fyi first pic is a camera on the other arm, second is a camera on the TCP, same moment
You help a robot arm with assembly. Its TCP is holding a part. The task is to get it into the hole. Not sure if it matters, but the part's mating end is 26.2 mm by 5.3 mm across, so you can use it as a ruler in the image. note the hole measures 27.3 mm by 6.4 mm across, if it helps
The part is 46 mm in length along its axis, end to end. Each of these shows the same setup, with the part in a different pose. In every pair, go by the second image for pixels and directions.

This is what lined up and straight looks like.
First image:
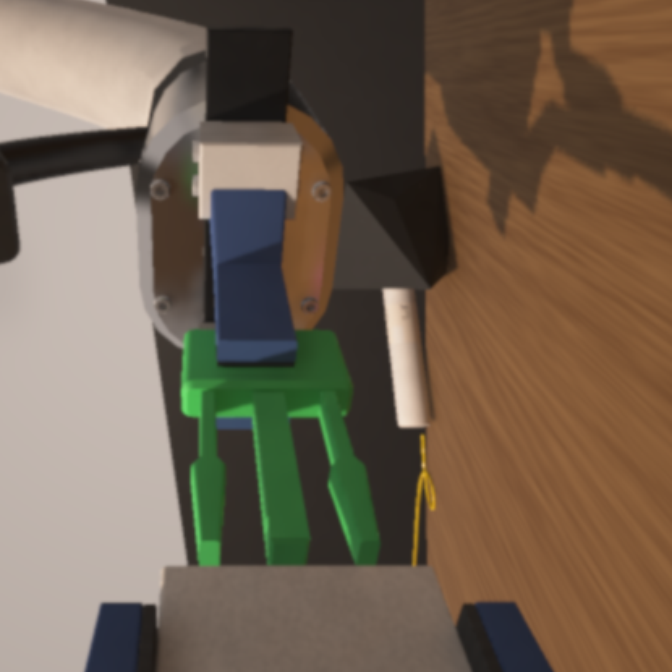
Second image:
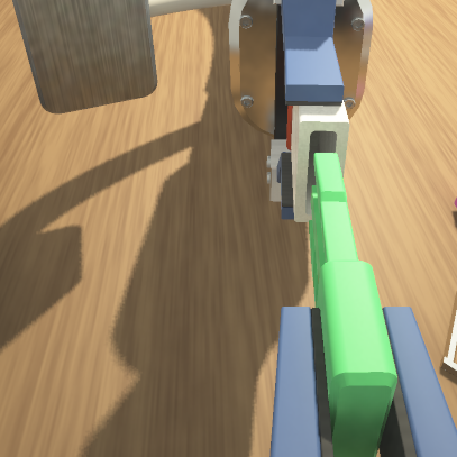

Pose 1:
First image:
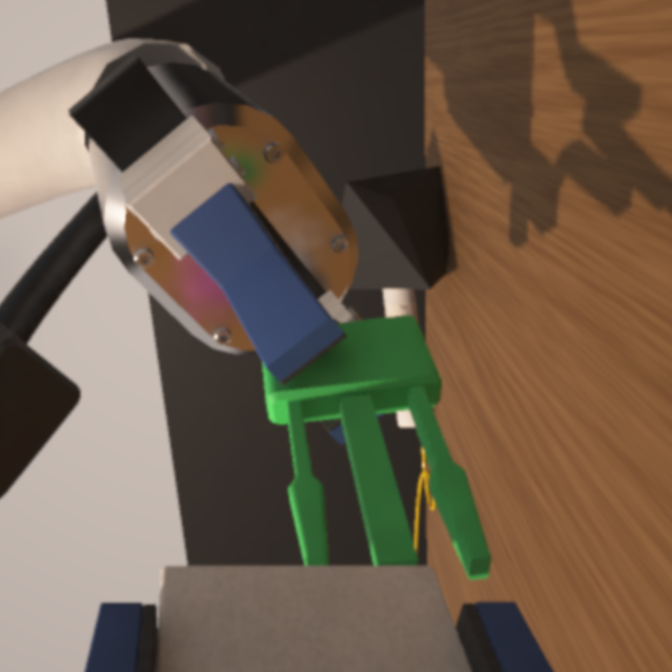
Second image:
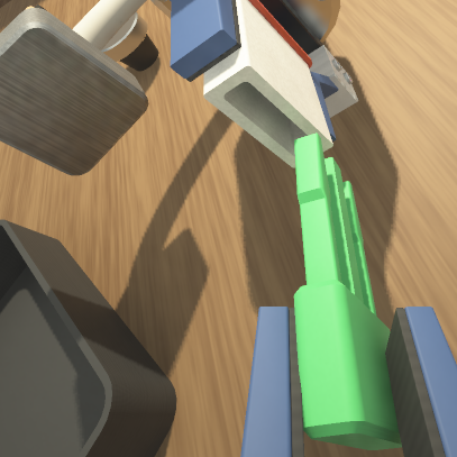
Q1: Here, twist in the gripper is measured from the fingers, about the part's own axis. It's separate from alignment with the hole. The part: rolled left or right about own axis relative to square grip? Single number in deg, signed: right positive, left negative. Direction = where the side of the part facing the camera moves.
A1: -26
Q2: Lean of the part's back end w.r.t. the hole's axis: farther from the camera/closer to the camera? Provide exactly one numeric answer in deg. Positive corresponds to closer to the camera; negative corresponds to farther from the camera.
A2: -4
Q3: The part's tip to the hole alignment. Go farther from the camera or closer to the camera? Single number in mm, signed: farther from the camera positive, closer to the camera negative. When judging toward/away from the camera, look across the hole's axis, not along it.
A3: -12
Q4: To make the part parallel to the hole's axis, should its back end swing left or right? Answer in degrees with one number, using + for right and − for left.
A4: 6
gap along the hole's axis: 5 mm

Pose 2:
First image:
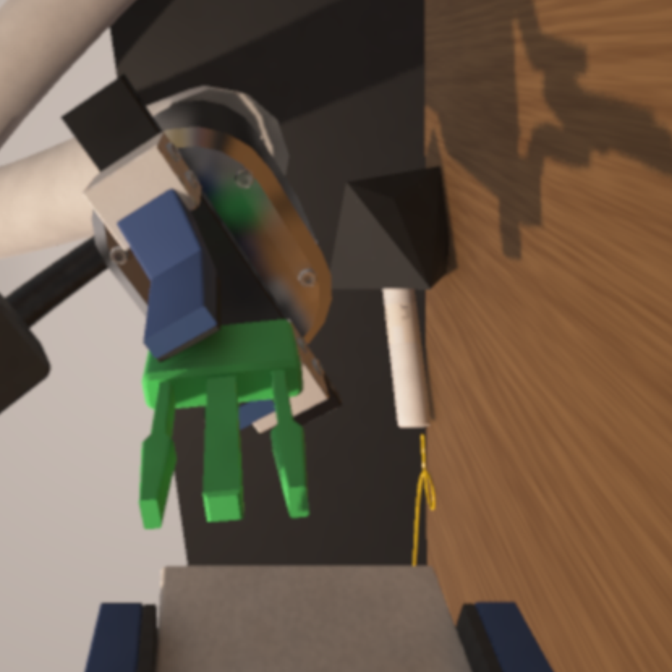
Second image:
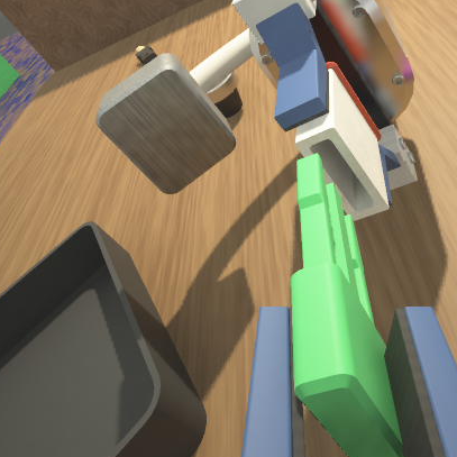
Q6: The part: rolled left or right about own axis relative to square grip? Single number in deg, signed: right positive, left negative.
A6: -26
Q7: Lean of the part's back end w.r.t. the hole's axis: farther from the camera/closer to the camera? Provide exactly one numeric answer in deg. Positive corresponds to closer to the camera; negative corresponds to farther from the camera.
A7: 1
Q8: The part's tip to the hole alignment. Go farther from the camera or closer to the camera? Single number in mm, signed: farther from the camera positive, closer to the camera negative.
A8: 7
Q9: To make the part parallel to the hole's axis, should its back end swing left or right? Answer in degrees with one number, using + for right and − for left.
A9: -6
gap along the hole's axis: 12 mm

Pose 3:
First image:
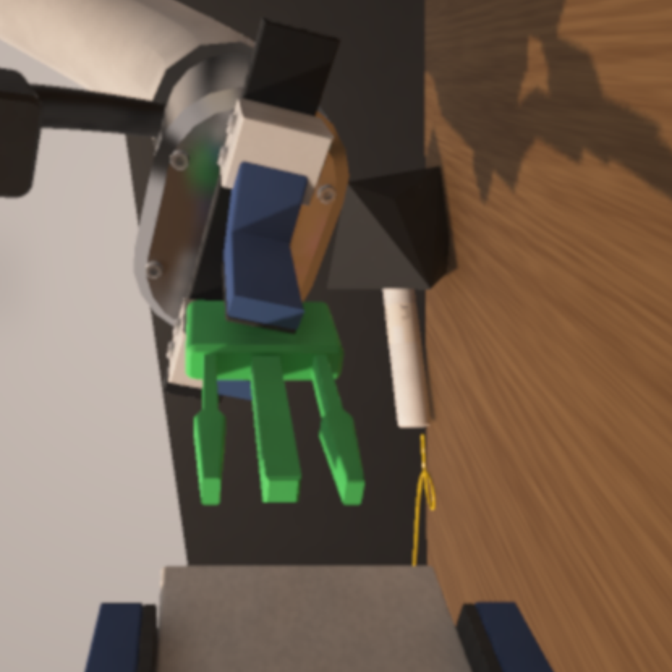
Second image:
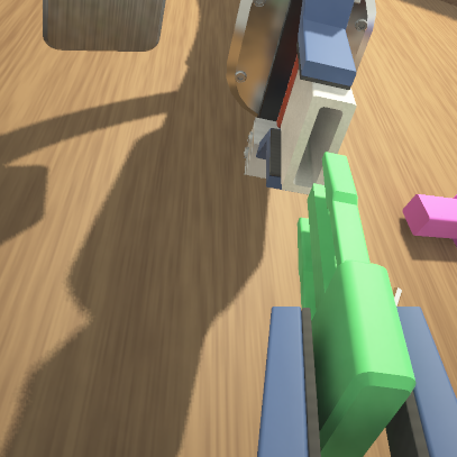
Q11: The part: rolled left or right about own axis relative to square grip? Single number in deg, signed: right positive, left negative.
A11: 13
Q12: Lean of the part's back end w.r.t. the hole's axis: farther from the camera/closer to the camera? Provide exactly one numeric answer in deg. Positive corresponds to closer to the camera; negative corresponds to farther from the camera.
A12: 0
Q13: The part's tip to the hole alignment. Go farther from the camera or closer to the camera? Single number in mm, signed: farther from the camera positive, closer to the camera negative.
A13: 0
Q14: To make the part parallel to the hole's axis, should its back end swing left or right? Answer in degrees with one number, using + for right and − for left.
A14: 0
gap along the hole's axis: 15 mm
